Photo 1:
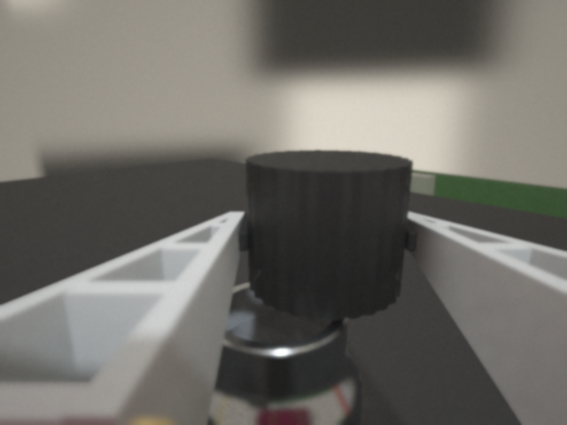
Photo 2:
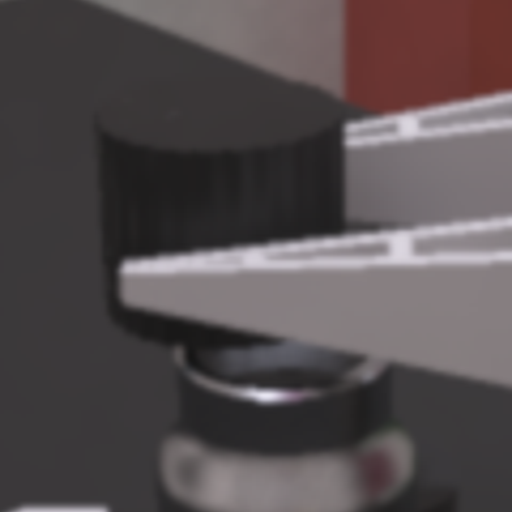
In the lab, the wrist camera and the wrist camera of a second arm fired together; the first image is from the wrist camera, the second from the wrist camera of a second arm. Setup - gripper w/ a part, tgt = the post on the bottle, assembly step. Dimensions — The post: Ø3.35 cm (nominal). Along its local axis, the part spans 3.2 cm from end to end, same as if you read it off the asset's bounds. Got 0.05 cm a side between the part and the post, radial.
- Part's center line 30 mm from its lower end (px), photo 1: [327, 165]
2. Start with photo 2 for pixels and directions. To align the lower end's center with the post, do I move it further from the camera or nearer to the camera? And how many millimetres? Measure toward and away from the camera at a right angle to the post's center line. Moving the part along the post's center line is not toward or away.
Nearer, 13 mm
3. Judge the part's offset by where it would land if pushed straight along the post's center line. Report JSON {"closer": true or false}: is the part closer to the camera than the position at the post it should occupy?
{"closer": false}
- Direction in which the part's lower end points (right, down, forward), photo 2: [0.03, 0.88, 0.48]
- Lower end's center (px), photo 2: [226, 302]
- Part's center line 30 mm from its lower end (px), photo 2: [220, 120]
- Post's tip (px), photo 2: [284, 347]
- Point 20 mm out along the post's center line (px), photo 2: [281, 226]
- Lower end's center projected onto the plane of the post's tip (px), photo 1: [323, 288]
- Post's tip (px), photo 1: [275, 308]
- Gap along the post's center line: 2 mm
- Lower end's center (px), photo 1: [323, 280]
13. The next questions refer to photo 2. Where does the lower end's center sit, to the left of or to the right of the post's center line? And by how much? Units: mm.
Left, 9 mm
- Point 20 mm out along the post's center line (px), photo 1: [274, 227]
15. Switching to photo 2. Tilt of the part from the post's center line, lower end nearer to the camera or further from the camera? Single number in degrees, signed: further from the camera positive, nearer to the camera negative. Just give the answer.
-0.9
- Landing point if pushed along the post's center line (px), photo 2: [226, 315]
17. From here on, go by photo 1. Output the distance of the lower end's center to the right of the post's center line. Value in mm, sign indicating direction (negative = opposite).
12
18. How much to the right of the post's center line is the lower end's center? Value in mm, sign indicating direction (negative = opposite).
12
